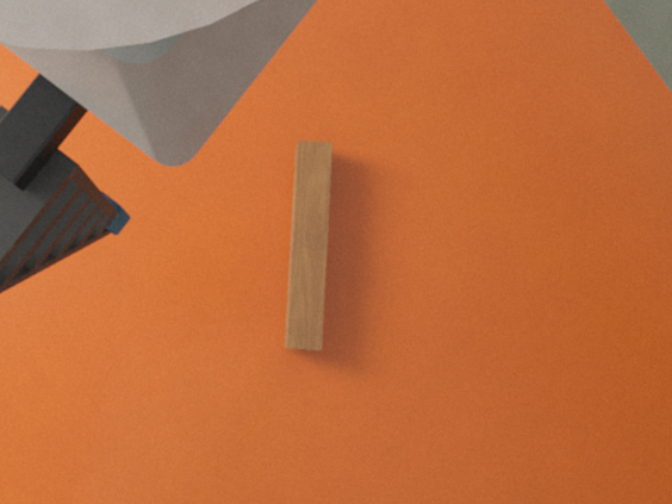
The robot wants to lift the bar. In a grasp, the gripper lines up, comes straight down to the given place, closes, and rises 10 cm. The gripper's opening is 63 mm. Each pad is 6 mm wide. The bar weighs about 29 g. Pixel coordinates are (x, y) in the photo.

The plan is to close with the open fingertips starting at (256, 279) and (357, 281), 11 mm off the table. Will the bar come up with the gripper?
Yes
